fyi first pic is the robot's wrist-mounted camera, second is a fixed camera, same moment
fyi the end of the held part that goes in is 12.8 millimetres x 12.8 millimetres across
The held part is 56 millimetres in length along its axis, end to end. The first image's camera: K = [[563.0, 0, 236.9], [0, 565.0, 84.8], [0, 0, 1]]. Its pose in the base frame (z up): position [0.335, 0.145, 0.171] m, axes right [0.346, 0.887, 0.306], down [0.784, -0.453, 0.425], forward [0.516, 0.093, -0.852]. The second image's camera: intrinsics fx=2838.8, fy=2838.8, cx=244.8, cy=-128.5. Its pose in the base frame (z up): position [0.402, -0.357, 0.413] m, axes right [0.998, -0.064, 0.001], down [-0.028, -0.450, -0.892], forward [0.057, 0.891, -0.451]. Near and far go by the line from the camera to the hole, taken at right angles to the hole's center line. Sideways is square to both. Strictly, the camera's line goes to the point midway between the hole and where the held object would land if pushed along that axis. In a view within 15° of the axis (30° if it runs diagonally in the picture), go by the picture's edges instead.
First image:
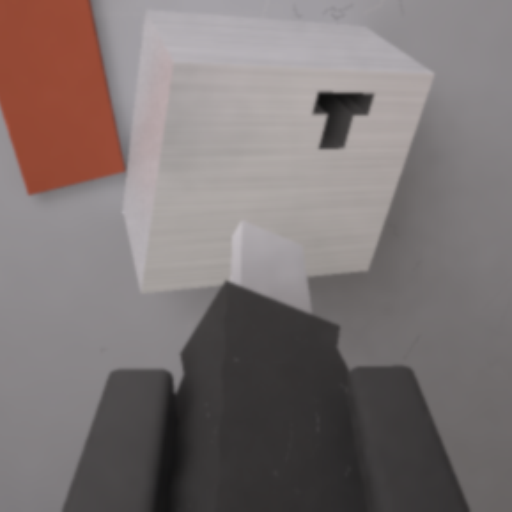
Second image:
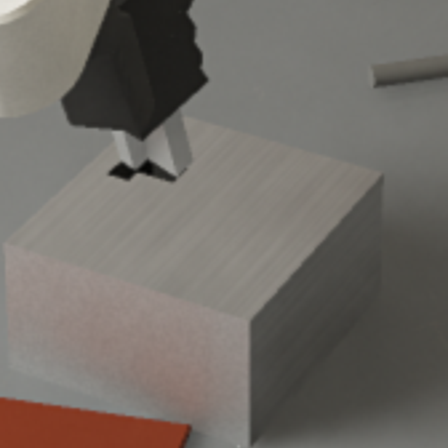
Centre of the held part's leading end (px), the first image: [256, 255]
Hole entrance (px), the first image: [338, 121]
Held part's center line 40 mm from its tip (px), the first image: [262, 467]
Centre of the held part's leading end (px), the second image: [164, 156]
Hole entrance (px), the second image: [151, 167]
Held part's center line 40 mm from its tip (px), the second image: [128, 26]
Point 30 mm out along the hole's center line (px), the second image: [149, 49]
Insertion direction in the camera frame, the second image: [0.00, 0.89, 0.45]
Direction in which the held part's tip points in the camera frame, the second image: [0.16, 0.72, 0.68]
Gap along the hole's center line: 21.9 mm
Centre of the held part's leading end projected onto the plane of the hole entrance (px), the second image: [165, 244]
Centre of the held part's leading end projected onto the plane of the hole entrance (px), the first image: [224, 189]

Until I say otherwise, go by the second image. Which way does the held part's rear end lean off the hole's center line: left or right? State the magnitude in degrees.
Left, 9.6°

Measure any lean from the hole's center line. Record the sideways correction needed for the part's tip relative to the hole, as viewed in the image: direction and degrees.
Left, 9.6°

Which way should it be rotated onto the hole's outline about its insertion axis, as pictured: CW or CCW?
CCW

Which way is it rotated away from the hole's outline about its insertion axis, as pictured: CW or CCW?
CW

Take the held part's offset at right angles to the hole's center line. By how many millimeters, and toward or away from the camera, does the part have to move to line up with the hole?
30.2 mm away from the camera.

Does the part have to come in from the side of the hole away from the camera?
No

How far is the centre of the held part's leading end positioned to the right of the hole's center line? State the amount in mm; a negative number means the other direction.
2.7

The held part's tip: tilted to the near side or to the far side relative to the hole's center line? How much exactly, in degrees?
Far side, 16.5°

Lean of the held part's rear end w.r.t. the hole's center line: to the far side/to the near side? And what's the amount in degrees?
Near side, 16.5°
